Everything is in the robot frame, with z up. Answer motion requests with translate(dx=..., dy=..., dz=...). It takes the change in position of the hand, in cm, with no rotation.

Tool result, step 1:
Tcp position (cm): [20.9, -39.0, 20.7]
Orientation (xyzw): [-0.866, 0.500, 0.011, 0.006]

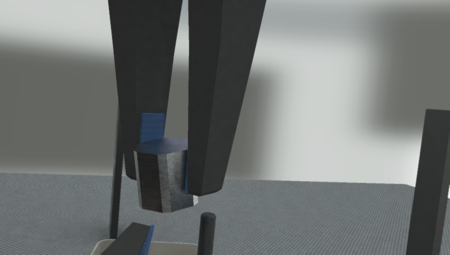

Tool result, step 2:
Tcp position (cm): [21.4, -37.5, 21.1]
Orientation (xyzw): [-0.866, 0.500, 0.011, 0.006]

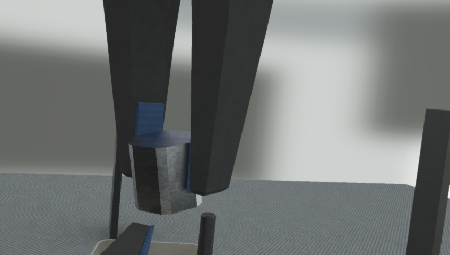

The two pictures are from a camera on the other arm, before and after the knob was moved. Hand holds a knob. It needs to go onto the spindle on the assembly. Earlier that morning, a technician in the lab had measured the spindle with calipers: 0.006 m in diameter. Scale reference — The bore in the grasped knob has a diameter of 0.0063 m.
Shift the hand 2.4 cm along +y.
translate(dx=0.0, dy=2.4, dz=0.0)
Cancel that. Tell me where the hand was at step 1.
[20.9, -39.0, 20.7]
